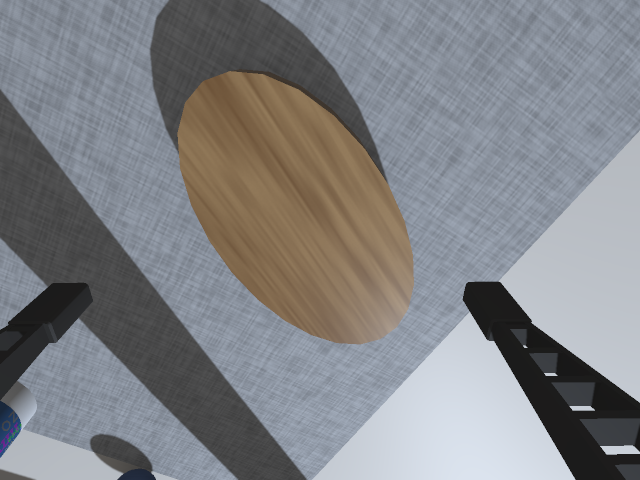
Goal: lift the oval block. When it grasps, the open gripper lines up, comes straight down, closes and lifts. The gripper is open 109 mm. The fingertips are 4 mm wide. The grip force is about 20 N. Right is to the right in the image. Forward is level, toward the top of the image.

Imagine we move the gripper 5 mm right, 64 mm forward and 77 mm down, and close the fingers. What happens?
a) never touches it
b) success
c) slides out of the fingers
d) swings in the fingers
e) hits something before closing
a

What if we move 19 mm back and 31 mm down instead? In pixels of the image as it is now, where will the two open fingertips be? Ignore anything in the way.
(147, 288) and (427, 287)

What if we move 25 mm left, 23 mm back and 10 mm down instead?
(52, 332) and (371, 330)

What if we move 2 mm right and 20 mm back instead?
(114, 344) and (459, 342)

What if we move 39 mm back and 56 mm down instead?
(175, 294) and (408, 293)

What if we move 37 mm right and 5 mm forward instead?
(218, 275) and (594, 274)

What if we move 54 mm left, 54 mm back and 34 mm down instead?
(38, 353) and (291, 352)

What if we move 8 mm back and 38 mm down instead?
(147, 255) and (426, 255)

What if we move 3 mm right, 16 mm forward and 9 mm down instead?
(103, 228) and (473, 228)
